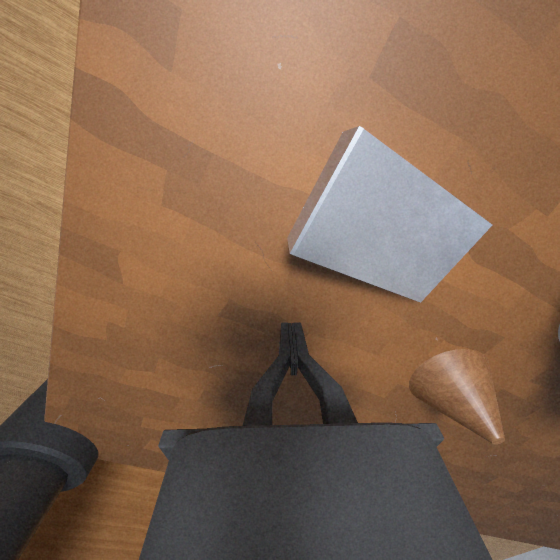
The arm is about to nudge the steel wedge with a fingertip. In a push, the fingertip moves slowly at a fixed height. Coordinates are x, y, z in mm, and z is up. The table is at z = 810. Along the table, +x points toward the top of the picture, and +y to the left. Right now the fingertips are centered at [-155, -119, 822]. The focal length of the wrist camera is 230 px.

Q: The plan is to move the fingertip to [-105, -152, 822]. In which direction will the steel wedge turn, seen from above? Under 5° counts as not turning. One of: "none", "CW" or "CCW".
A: none

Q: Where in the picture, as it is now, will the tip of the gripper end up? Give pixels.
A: [355, 253]
